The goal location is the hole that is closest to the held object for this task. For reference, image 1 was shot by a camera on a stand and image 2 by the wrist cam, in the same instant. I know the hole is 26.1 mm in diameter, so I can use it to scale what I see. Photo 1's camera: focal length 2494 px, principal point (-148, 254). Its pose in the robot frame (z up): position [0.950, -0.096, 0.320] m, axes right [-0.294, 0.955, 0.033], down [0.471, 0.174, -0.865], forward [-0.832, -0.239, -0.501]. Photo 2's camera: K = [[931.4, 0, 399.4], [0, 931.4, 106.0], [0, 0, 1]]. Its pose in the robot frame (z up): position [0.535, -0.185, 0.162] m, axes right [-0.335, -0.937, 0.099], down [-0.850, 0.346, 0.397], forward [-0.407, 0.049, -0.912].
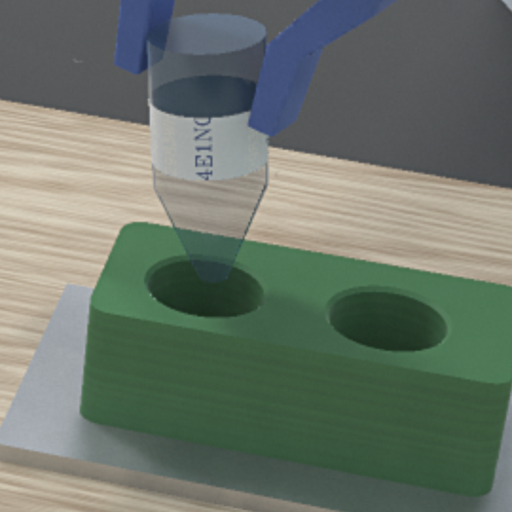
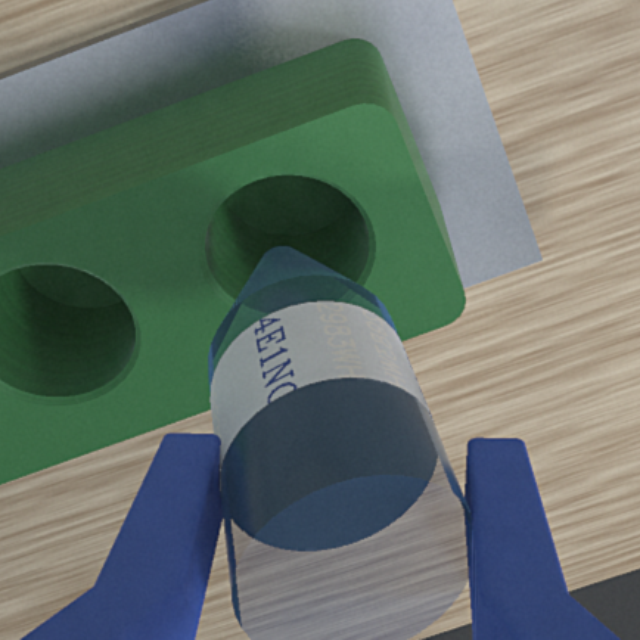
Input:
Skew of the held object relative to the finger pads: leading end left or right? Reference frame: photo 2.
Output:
left
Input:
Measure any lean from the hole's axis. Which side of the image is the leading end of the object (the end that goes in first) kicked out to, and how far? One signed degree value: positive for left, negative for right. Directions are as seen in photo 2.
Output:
9°
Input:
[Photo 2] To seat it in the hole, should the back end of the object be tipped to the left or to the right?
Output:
left
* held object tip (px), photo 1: (213, 276)
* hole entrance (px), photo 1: (206, 285)
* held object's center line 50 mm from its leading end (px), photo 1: (207, 68)
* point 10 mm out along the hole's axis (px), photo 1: (210, 247)
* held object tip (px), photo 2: (280, 263)
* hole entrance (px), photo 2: (288, 250)
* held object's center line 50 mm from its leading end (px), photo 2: (343, 511)
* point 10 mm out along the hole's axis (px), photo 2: (287, 286)
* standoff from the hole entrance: 2.6 mm
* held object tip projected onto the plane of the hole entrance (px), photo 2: (281, 254)
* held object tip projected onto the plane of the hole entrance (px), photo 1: (212, 285)
